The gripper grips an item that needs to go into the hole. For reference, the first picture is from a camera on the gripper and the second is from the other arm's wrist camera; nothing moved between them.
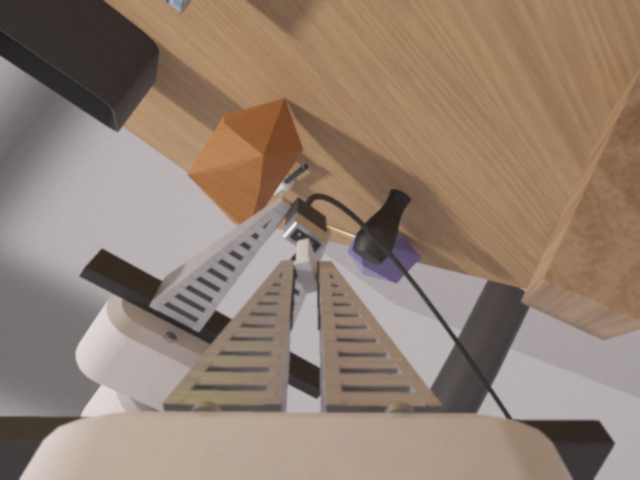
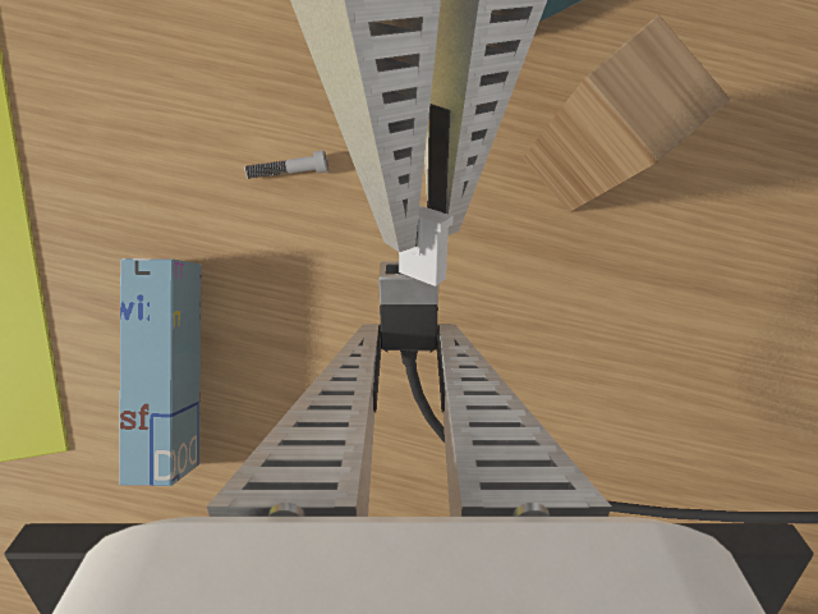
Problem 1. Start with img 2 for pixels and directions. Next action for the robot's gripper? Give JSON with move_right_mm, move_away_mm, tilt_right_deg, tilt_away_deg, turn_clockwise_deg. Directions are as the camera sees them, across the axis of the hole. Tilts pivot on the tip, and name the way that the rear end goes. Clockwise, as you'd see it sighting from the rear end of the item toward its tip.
{"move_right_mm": -3.3, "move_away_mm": 3.3, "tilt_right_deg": 0, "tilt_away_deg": 0, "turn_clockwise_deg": -36}
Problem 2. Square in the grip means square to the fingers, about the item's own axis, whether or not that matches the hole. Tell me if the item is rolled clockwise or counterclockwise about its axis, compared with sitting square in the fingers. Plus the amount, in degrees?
18° counterclockwise
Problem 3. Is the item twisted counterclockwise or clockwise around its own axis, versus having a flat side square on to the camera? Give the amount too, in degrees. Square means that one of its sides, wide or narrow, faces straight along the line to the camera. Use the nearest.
35° clockwise
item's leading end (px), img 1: (307,252)
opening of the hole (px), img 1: (305,240)
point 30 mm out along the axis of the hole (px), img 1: (304,290)
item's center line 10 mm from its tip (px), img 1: (307,267)
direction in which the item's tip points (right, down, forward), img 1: [-0.02, -0.49, 0.87]
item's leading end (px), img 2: (422,275)
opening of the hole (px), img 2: (408,269)
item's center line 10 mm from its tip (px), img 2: (423,238)
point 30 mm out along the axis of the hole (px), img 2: (408,148)
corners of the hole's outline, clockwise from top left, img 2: (386,264), (431,264), (432,274), (385,274)
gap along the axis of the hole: 0.1 mm
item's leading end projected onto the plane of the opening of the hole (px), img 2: (422,276)
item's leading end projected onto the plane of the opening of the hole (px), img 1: (307,251)
